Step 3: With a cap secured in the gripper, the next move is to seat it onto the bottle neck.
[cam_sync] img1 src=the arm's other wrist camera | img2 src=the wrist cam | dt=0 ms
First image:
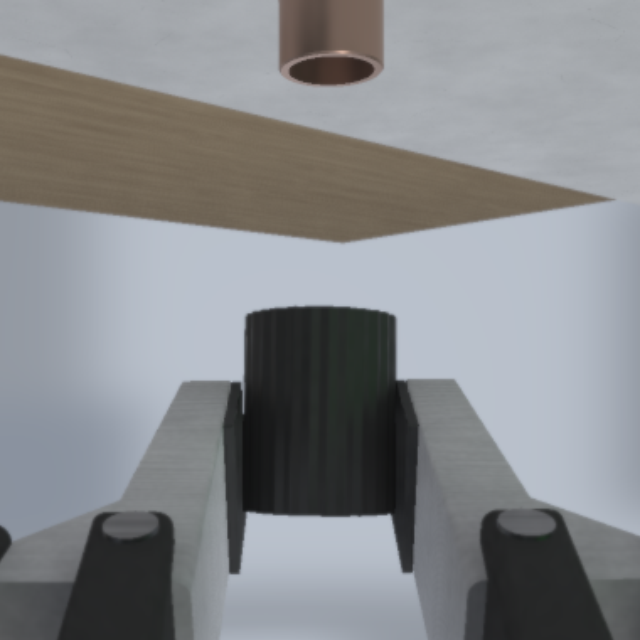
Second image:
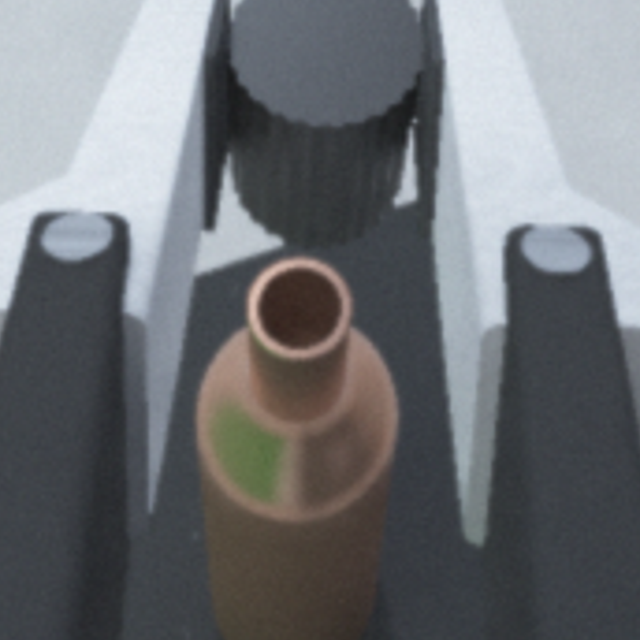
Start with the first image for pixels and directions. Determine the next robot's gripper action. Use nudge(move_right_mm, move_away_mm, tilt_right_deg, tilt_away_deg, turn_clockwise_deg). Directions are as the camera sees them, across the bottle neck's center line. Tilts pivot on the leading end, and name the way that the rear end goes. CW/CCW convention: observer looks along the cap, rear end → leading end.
nudge(1.6, 0.1, 1, 5, 0)
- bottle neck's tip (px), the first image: [331, 71]
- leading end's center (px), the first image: [320, 318]
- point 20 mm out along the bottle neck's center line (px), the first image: [332, 227]
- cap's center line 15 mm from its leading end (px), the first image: [319, 433]
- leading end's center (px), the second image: [316, 163]
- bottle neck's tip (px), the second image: [299, 307]
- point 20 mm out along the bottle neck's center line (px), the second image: [301, 220]
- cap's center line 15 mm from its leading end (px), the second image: [322, 91]
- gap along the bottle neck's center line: 31.7 mm
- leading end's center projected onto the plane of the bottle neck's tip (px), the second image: [312, 307]
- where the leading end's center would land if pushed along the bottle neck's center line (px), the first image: [318, 71]
